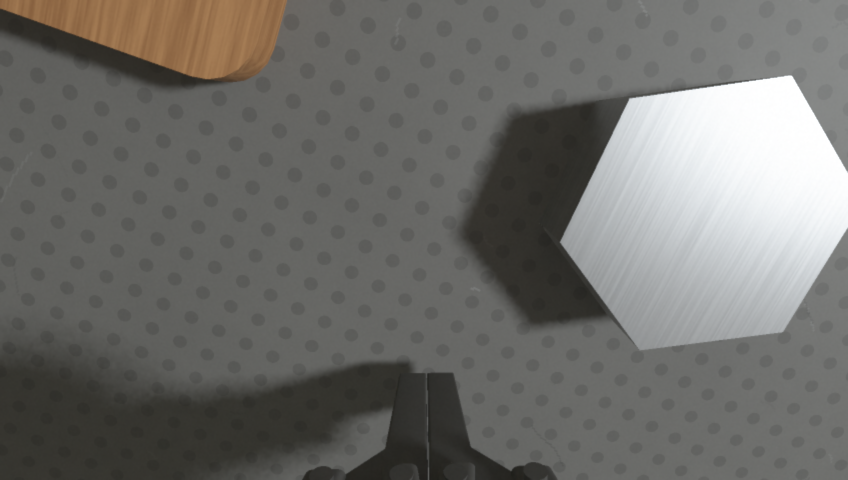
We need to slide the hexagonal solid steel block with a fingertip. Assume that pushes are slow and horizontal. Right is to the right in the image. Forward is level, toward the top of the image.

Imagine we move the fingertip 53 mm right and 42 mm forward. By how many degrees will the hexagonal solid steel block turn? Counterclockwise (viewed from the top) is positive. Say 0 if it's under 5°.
0
